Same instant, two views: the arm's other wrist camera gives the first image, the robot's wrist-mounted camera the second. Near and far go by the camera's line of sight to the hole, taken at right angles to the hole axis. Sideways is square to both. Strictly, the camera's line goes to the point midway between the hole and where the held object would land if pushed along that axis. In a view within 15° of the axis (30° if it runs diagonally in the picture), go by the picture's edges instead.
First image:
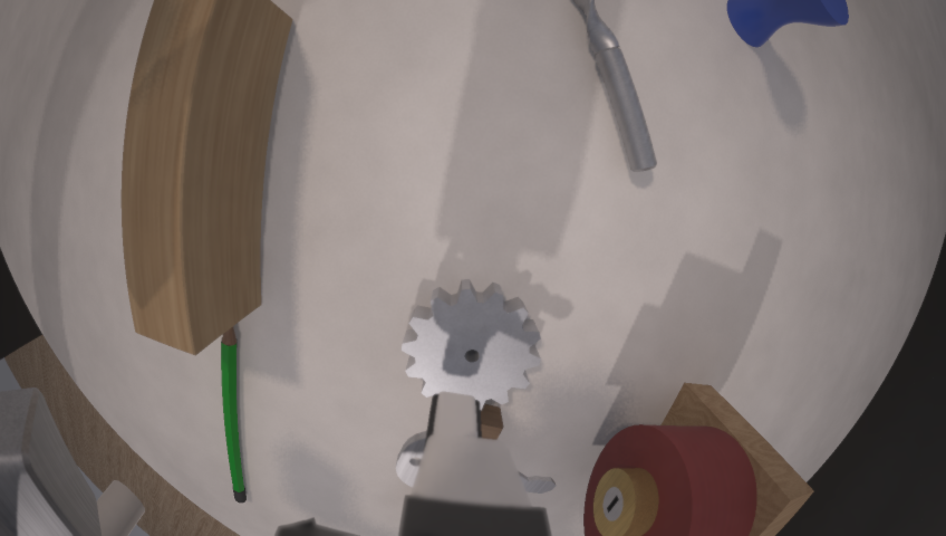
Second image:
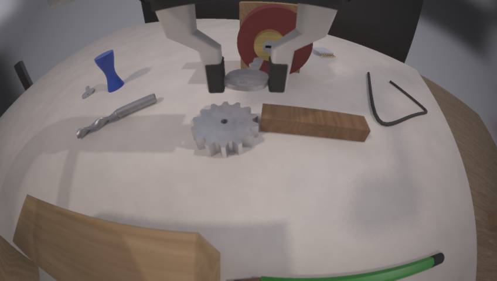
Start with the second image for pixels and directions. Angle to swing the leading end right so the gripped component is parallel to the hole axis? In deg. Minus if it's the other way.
-10
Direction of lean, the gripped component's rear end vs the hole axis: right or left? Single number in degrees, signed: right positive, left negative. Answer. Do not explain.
-10
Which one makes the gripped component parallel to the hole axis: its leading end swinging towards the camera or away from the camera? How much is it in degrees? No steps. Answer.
towards, 5 deg
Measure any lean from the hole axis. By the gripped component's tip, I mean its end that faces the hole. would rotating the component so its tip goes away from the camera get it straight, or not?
no
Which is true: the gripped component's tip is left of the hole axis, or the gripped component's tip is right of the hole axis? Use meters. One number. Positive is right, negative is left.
-0.010
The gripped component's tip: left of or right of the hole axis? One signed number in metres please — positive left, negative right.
0.010
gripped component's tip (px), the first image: (553, 485)
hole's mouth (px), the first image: (612, 504)
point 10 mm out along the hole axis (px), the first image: (590, 504)
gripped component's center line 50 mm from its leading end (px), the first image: (408, 456)
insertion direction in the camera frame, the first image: [0.97, 0.23, 0.11]
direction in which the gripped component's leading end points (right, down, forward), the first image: [0.90, 0.38, 0.21]
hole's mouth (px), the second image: (270, 46)
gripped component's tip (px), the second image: (258, 58)
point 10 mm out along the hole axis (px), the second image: (270, 50)
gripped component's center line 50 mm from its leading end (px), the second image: (242, 86)
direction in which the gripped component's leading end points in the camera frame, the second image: [0.22, -0.68, 0.70]
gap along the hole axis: 0.029 m
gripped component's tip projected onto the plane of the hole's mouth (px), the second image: (258, 47)
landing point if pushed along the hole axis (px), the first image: (624, 486)
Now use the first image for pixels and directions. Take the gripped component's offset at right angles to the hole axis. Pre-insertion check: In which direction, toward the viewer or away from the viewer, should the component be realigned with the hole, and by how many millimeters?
Away from the viewer, 7 mm
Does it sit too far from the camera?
No.
